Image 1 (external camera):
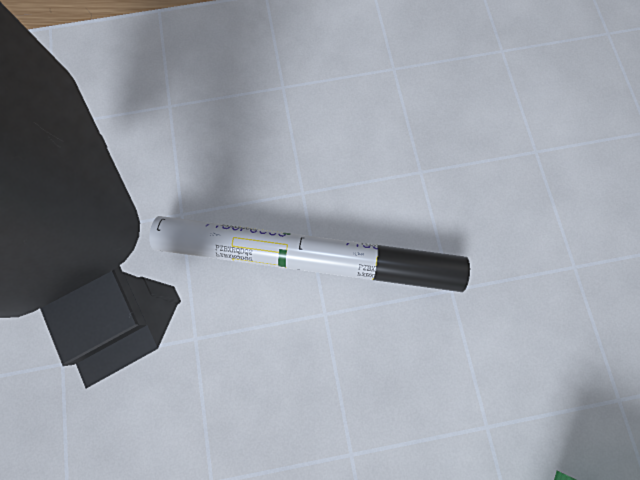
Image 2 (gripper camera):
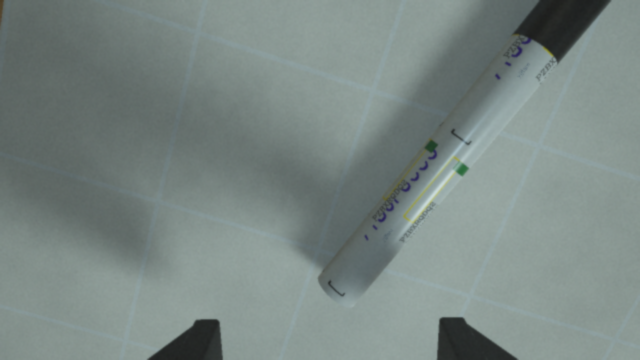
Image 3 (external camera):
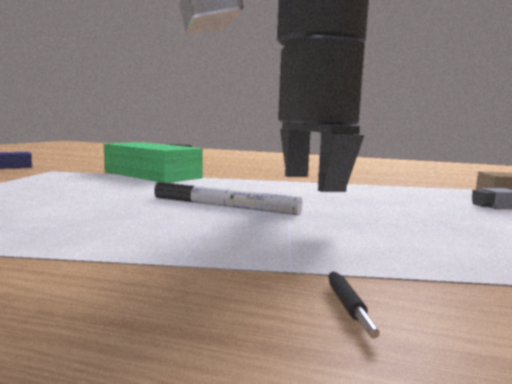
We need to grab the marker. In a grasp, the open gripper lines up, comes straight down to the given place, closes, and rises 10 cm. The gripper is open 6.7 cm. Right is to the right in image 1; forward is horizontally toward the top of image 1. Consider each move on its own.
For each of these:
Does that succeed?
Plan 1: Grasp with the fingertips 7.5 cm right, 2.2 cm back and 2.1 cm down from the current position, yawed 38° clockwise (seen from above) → Yes
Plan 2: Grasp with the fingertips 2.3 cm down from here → No
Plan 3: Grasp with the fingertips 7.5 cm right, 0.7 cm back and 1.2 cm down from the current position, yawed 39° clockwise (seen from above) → No
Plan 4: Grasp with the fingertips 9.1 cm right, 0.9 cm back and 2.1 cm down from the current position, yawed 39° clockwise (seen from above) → Yes
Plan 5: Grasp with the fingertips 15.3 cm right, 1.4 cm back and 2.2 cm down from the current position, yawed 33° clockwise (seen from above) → Yes
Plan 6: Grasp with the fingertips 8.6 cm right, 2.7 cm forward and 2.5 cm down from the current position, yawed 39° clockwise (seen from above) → No
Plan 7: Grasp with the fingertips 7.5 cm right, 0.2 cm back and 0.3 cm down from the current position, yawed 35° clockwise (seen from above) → No
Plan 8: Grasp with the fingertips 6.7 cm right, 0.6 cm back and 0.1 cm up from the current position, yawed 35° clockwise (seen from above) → No
